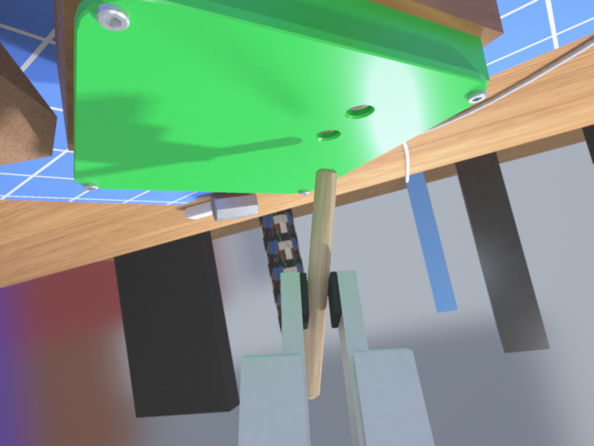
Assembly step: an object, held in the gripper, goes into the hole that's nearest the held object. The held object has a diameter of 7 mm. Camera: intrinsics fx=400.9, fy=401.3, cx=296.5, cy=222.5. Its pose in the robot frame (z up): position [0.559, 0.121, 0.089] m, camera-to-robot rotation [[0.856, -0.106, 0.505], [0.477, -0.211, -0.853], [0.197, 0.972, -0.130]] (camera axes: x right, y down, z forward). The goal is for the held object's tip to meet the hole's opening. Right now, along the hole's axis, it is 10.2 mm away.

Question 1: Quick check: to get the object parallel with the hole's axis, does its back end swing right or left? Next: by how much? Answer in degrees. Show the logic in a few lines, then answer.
Tip at (327, 169)
50 mm back along its center line: (314, 321)
If it were straight, that would be at (348, 329)
The difference has a component of 34.2 px left
At about 3.2 px/mm, that's 34.2 / 3.2 = 10.7 mm
Its back end leans asin(10.7 / 50) = 12° that way, so its tip points right
=> Right, 12 degrees

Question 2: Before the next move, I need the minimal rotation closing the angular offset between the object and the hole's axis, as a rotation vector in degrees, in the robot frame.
[-18, 2, -2]

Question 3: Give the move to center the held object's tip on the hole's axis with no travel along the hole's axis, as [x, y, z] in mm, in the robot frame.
[0.0, 2.7, 0.0]

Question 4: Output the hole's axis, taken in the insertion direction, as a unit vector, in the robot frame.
[0.09, 0.00, -1.00]

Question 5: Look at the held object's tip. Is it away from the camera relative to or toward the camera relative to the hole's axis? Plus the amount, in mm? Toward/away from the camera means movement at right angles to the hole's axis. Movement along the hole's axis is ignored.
Away, 2.2 mm

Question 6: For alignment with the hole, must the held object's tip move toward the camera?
Yes

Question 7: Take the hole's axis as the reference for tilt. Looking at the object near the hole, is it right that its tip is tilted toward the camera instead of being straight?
Yes
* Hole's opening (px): (327, 135)
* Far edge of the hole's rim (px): (328, 139)
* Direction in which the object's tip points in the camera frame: [0.07, -0.99, -0.08]
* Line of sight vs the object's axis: 87 degrees
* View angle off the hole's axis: 68 degrees
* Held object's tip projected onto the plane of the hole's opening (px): (323, 139)
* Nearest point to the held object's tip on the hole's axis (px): (331, 166)
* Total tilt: 18 degrees
